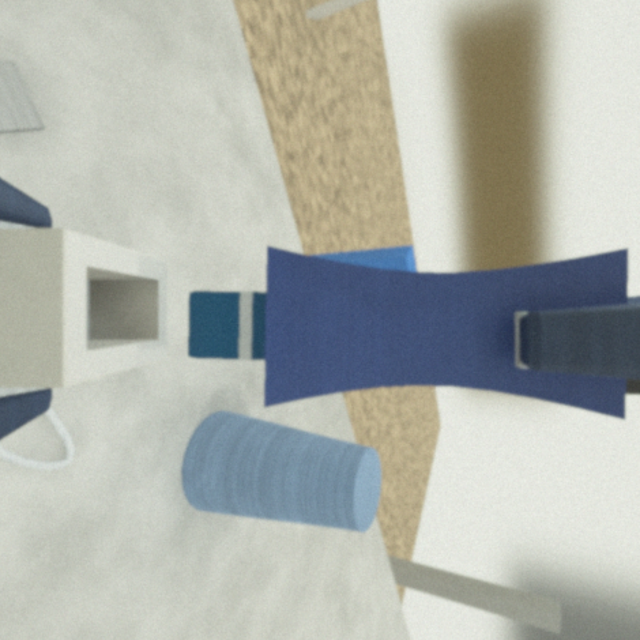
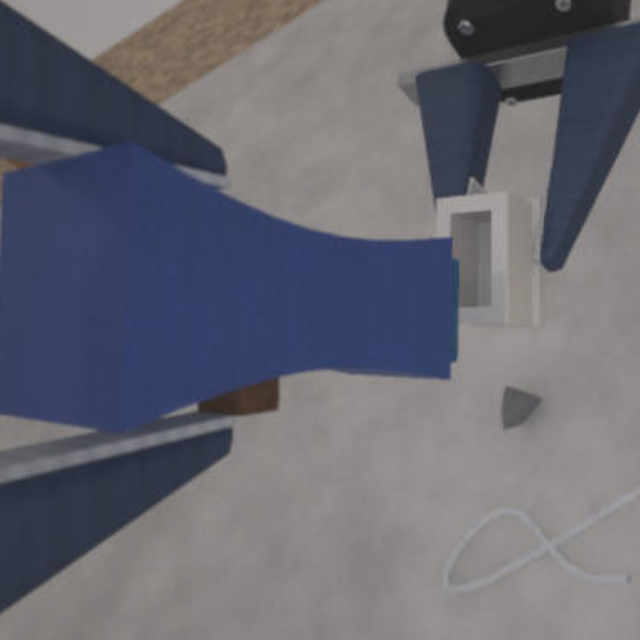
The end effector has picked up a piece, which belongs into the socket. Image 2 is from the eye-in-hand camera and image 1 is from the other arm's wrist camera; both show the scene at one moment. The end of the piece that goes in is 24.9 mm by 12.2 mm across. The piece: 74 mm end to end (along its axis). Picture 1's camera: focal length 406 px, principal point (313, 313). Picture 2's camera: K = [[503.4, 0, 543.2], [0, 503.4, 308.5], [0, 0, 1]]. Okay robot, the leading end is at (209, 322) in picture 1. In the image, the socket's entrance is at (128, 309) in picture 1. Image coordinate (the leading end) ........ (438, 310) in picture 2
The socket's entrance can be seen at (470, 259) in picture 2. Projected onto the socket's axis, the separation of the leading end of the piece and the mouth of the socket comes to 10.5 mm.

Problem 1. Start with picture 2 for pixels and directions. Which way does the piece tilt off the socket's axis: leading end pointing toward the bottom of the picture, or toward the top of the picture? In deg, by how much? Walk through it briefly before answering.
Leading end at (438, 310)
50 mm back along its center line: (249, 300)
If it were straight, that would be at (253, 309)
The difference has a component of 9.1 px toward the top of the picture
At about 6.37 px/mm, that's 9.1 / 6.37 = 1.4 mm
Its tail end leans asin(1.4 / 50) = 2° that way, so its leading end points toward the bottom of the picture
=> Down, 2°

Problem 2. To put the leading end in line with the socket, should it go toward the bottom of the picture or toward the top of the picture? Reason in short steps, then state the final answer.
Leading end at (438, 310), socket at (470, 259)
Gap along the axis ≈ 10.5 mm
Pushed straight in, it lands at (461, 310)
Its miss has a component of 52.2 px toward the bottom of the picture
Scale that way ≈ 3.76 px/mm
Offset = 52.2 / 3.76 = 13.9 mm
=> Up

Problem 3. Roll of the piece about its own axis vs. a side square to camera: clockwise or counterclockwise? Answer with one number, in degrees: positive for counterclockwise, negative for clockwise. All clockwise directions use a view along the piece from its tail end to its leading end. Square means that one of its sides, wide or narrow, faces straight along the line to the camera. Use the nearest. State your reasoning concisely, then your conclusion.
Across its leading end, its midline runs from (438, 358) to (439, 263)
Square to the camera, that would run from (436, 358) to (441, 263)
So it's rolled about 3° counterclockwise
=> 3

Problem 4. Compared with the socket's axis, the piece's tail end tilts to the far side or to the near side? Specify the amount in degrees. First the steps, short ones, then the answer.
If it were straight, the piece would be seen about 35° from end-on
It's seen about 36° from end-on
Its tail end leans 36 - 35 = 1° to the far side, so its leading end points to the near side
=> Far side, 1°

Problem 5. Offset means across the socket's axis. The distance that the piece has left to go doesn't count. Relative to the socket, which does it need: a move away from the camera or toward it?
toward

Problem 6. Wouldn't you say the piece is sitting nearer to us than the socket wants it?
No
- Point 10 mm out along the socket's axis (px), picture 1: (183, 309)
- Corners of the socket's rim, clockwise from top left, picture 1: (86, 265), (158, 279), (158, 339), (86, 351)
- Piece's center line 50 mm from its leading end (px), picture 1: (451, 327)
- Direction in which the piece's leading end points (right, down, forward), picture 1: [-1.00, -0.02, 0.07]
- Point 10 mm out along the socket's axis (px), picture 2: (449, 255)
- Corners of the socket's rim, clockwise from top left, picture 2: (449, 213), (490, 209), (491, 306), (450, 307)
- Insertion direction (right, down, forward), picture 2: [0.39, 0.01, 0.92]
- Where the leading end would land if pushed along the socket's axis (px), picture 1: (160, 322)

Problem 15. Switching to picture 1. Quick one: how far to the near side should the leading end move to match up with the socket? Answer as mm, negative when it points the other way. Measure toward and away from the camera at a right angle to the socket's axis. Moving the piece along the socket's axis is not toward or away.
13.7
